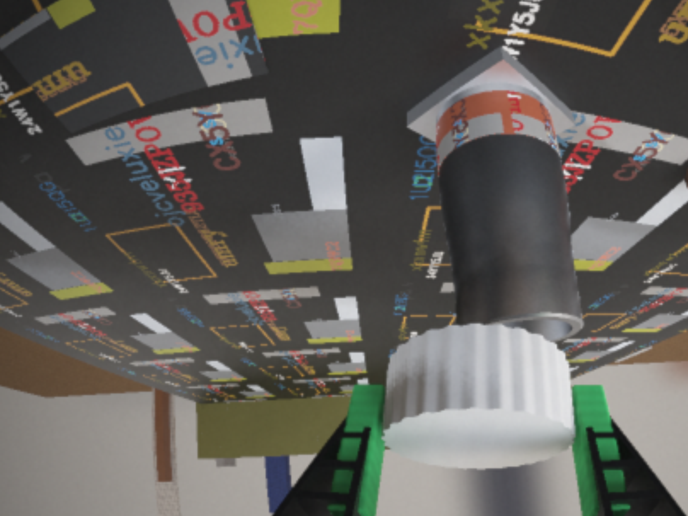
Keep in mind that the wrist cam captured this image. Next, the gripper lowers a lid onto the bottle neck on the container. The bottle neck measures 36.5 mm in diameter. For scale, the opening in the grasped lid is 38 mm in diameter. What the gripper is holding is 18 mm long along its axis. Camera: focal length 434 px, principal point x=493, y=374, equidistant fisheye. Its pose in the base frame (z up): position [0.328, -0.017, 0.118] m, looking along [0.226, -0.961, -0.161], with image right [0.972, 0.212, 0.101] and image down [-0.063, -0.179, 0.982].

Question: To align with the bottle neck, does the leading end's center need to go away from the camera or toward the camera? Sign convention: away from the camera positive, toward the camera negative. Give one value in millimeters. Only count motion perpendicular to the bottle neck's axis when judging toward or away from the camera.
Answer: 19.4

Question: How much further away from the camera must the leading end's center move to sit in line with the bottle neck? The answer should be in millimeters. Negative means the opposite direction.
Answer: 19.4

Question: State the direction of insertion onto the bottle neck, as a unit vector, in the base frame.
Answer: [0.00, 0.00, -1.00]

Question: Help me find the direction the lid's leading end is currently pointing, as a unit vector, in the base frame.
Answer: [0.14, -0.28, -0.95]

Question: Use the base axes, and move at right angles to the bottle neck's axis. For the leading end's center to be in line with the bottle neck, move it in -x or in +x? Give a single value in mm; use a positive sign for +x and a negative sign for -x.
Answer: 16.7

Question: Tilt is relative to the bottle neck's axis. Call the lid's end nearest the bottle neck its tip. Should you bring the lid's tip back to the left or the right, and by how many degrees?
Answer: The left, 4°

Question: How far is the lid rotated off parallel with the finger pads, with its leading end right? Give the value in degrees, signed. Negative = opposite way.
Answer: 0

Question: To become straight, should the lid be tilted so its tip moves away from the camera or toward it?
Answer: It should be tilted so its tip moves toward the camera.

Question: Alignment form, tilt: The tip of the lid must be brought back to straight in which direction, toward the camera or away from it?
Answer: The tip must be brought back 18° toward the camera.

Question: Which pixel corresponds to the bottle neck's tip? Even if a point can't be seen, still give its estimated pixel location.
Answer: x=521, y=334

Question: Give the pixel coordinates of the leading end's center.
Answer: x=478, y=373

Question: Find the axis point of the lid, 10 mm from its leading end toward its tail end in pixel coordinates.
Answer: x=478, y=412

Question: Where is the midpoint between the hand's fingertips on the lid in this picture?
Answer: x=478, y=398

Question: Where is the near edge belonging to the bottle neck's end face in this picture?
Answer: x=522, y=317

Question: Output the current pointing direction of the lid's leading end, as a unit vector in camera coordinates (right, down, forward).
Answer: [-0.01, -0.89, 0.45]

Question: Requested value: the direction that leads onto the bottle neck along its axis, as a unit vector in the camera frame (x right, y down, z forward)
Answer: [-0.10, -0.98, 0.16]

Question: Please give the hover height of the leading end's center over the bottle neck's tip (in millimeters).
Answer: 13.1 mm

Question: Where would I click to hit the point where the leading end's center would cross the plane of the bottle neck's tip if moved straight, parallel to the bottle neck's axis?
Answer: x=473, y=320

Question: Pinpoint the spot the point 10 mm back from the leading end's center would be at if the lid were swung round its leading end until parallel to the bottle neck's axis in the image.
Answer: x=482, y=414
